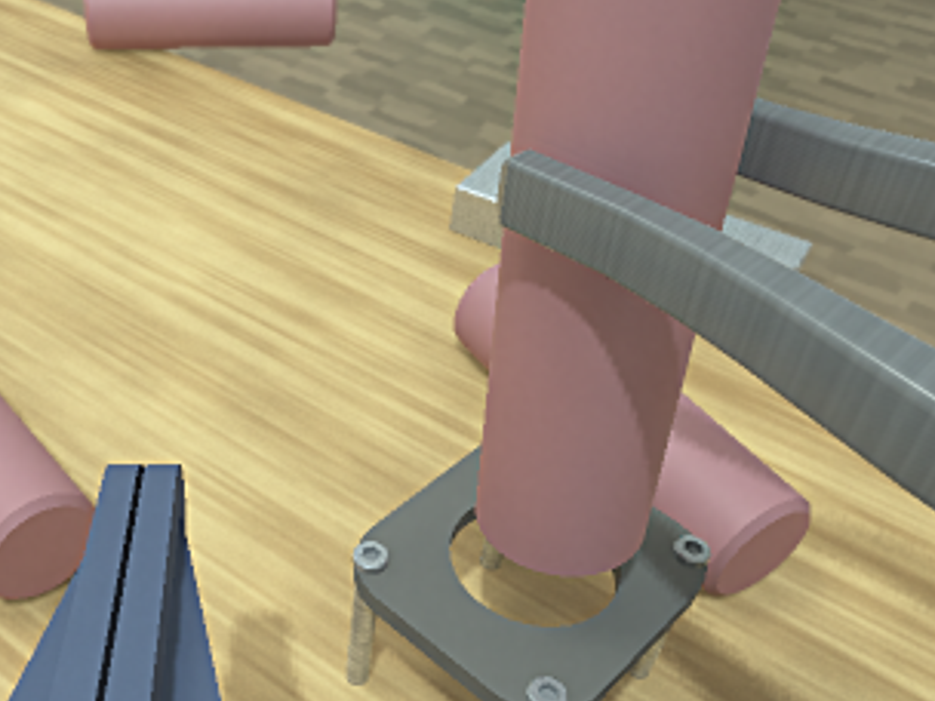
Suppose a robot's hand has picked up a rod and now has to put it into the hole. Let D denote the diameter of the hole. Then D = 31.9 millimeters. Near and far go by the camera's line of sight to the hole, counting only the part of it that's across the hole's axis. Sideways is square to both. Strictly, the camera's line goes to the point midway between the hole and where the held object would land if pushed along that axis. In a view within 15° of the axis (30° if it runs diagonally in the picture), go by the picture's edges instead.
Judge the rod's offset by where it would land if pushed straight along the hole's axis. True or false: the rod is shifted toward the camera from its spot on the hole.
True
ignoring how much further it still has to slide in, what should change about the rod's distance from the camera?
make it farther
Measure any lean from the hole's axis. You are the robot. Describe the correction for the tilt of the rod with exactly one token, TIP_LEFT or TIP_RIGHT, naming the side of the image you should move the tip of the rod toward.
TIP_LEFT
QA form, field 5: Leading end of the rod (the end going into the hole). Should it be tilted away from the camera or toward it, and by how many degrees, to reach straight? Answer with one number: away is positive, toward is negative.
2.1°
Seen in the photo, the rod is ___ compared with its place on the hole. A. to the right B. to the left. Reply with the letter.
A
